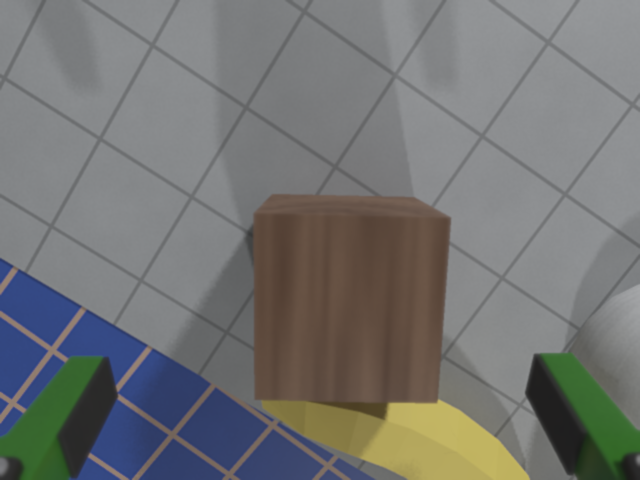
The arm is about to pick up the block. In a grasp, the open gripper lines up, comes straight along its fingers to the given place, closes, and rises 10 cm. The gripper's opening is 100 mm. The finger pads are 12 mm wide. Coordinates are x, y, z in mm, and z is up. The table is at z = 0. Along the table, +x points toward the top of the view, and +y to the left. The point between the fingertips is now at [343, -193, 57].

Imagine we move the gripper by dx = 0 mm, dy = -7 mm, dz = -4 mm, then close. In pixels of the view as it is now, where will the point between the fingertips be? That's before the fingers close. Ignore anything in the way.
[347, 366]

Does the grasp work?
No
